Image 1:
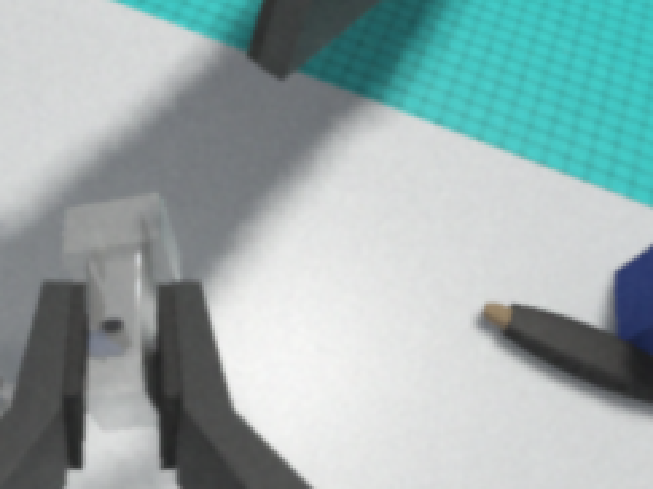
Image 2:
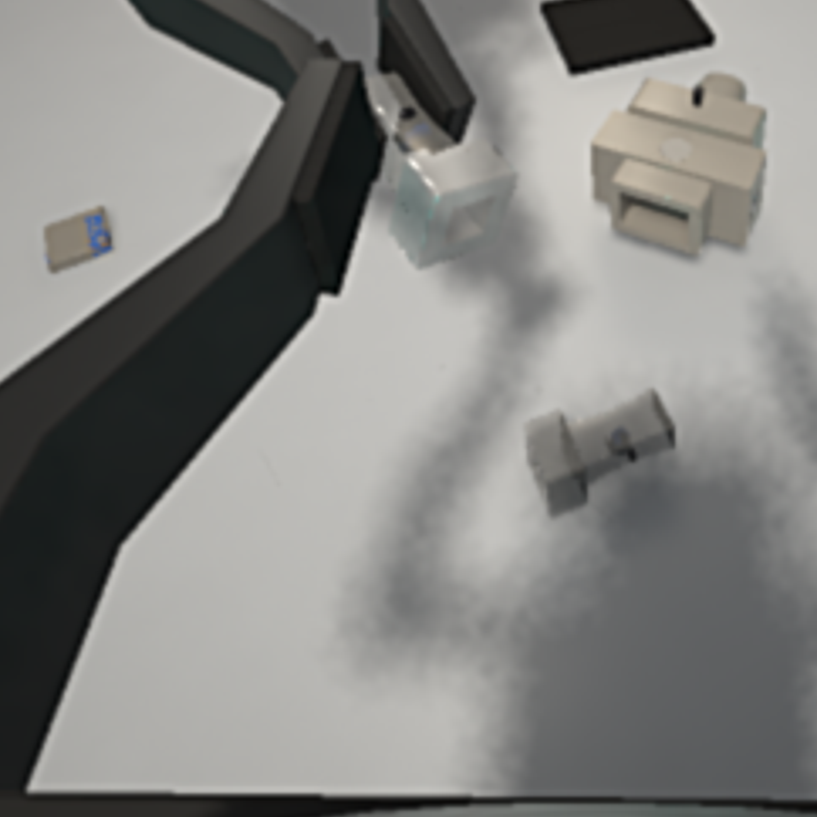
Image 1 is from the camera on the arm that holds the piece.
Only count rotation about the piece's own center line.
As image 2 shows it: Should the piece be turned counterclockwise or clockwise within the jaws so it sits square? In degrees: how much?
counterclockwise, 14°
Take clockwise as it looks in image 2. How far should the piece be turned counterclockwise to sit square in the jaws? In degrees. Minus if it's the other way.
14
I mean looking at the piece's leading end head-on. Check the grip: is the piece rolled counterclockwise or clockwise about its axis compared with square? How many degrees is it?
clockwise, 14°
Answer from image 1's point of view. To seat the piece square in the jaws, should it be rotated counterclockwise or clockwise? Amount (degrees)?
clockwise, 14°
